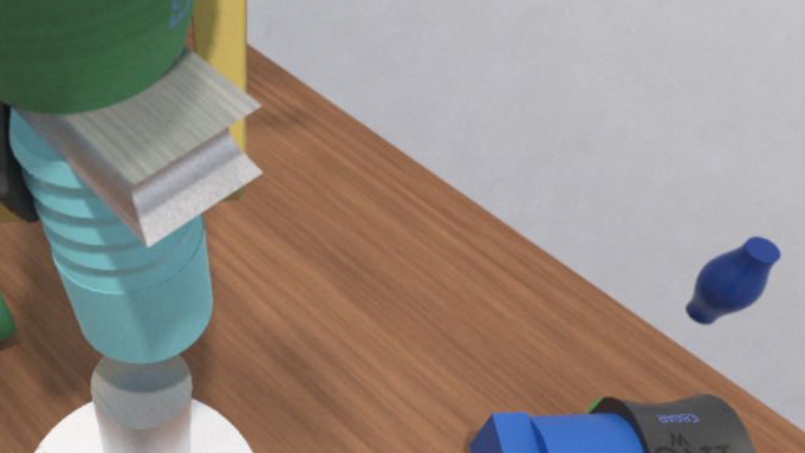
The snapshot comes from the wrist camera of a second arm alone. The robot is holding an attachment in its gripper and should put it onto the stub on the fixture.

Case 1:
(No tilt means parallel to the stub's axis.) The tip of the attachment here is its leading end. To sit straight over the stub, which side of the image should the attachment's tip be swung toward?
Left
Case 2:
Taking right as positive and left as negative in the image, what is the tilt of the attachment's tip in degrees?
6°
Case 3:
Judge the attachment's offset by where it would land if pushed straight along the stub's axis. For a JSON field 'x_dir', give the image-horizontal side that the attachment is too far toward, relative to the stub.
right
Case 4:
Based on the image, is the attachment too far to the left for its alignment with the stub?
No
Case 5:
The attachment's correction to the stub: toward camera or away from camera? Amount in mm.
Toward camera, 4 mm.
